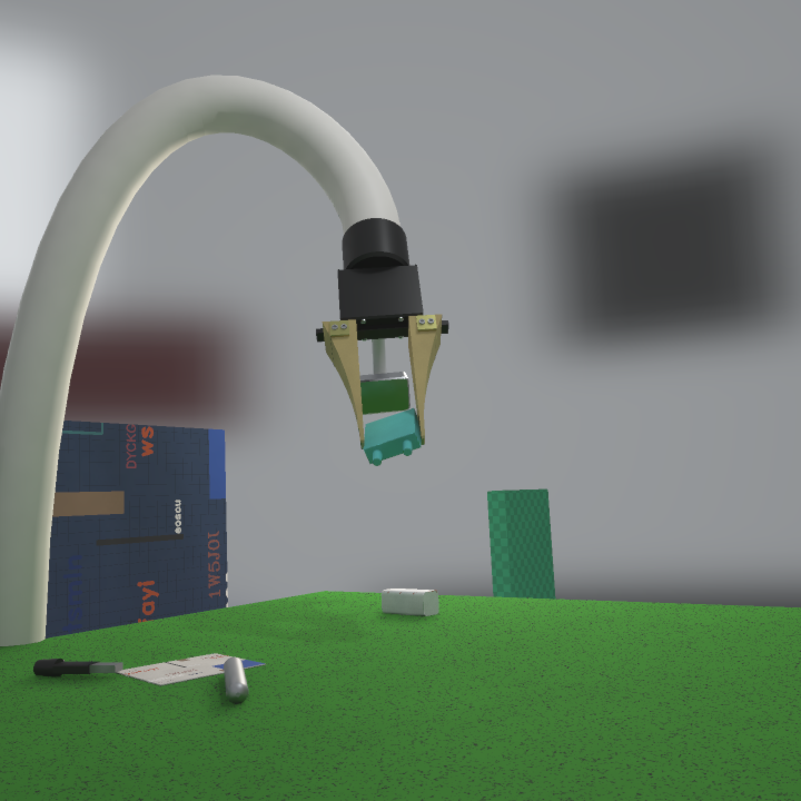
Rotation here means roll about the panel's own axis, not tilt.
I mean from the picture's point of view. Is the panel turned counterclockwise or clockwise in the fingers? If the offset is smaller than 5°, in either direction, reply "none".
counterclockwise
